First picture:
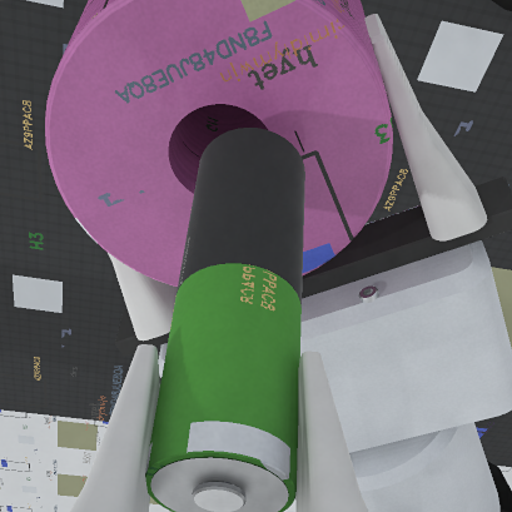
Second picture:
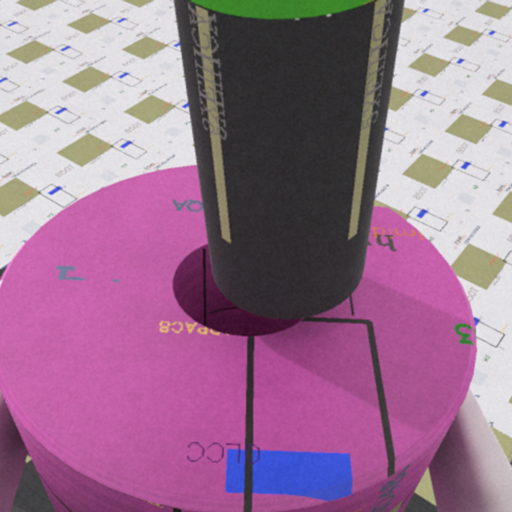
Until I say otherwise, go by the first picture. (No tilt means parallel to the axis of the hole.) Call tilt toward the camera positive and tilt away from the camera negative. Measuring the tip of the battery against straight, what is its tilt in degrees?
+6°
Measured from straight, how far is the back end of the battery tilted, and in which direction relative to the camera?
6°, away from the camera
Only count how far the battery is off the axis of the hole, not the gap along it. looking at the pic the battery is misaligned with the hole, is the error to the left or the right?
to the right
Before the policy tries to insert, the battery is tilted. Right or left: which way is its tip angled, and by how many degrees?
Right, 3 degrees
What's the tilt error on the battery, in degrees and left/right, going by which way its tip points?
3° right
